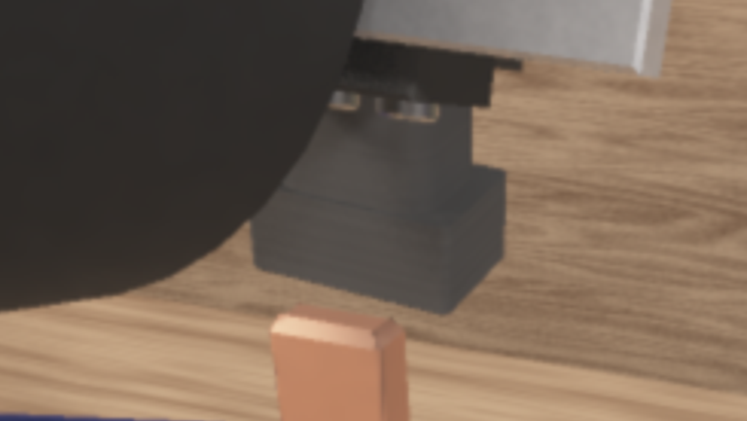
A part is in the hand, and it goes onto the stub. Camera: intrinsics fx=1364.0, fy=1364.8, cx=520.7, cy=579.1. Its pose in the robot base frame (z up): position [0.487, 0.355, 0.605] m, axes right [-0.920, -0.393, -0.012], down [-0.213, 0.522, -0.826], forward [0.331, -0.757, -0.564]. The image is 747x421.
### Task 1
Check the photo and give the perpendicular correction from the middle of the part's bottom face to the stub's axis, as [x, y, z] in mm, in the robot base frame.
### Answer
[10.6, -4.1, 0.0]

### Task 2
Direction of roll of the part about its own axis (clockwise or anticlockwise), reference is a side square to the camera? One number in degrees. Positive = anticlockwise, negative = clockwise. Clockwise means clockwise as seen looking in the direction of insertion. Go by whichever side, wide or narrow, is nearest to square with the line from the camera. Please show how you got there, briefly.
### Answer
Across its leading end, its midline runs from (286, 239) to (478, 285)
Square to the camera, that would run from (271, 263) to (488, 260)
So it's rolled about 29° clockwise
Answer: -29

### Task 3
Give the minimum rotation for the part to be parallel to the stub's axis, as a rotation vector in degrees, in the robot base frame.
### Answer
[5, 5, 0]

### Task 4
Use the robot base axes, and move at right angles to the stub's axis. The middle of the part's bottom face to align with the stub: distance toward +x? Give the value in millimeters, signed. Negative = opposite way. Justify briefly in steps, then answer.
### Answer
Move to the right ≈ -7.1 mm, along [-0.86, -0.51, 0.00]
Move away from the viewer ≈ 9.0 mm, along [0.51, -0.86, 0.00]
x: -7.1 × -0.86 + 9.0 × 0.51 = 10.7 mm
Answer: 10.7

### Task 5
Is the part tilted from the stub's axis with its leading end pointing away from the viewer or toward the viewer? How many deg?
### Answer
7° away

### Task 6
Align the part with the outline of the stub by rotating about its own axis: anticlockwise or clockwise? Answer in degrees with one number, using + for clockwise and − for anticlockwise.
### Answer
0

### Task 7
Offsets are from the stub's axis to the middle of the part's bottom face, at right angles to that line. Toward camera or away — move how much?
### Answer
9.0 mm away from the camera.

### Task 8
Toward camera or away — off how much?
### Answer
9.0 mm toward the camera.

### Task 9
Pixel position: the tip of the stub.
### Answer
(335, 317)

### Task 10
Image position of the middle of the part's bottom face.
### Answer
(380, 262)

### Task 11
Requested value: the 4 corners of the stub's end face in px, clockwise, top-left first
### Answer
(276, 316), (298, 301), (394, 317), (375, 333)

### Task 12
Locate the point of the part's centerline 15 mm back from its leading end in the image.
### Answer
(376, 158)

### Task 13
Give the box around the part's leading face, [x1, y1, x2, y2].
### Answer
[249, 211, 507, 318]

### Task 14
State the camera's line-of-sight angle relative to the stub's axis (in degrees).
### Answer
67

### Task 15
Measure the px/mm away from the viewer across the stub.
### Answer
2.7

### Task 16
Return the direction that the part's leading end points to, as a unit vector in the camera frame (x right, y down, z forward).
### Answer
[-0.04, 0.76, 0.65]

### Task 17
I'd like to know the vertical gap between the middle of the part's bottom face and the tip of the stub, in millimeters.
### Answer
11.6

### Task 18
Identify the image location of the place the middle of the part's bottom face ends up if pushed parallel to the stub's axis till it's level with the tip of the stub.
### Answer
(386, 338)
